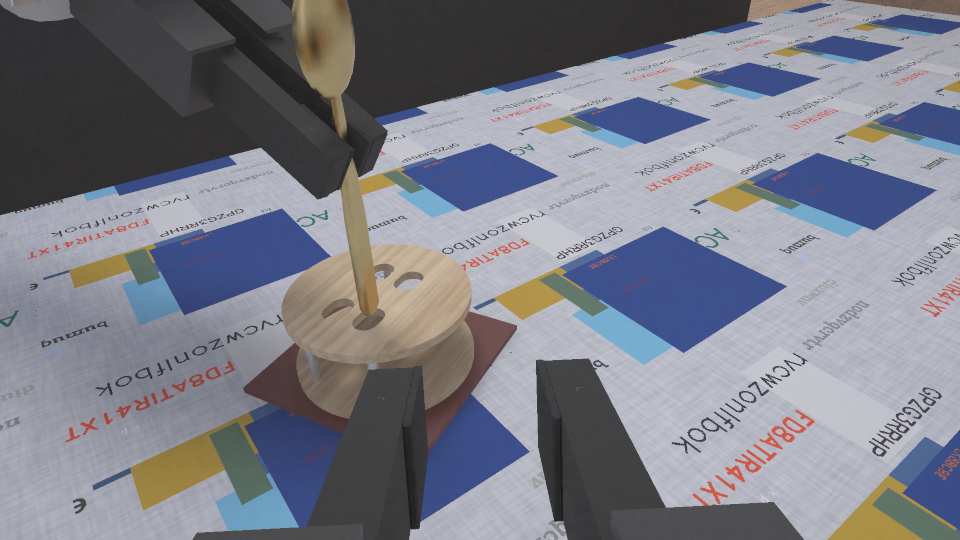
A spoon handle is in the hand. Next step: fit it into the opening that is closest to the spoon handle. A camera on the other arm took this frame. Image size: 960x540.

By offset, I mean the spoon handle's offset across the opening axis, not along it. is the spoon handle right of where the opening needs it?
yes
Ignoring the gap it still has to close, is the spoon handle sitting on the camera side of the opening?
Yes
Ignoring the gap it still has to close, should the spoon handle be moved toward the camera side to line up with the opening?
No
